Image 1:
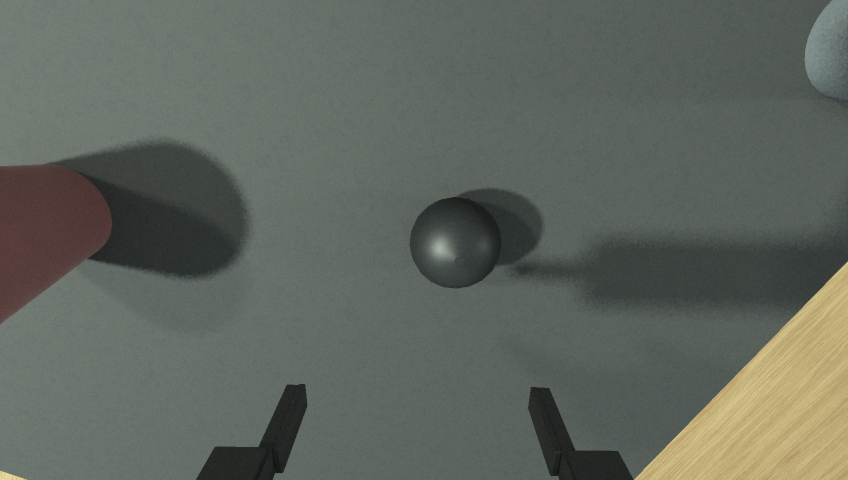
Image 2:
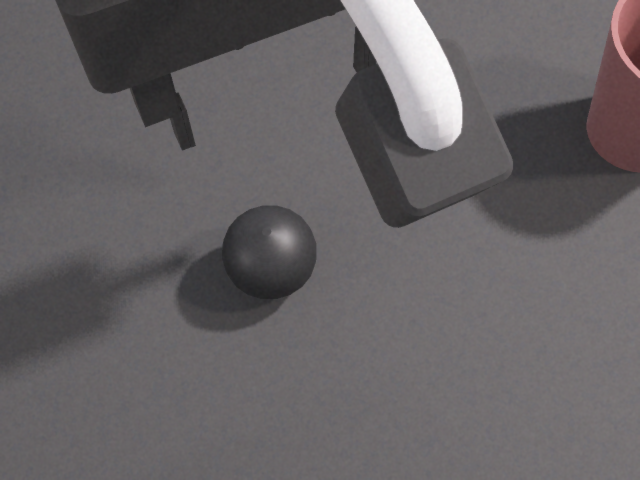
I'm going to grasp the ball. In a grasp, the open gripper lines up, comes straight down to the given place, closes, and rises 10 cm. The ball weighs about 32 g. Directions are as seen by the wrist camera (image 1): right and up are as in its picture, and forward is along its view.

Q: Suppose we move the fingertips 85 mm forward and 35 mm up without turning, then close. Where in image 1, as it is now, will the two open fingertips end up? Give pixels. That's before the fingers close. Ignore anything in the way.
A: (351, 271) and (489, 273)

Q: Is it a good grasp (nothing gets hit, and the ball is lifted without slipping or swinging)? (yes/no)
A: no
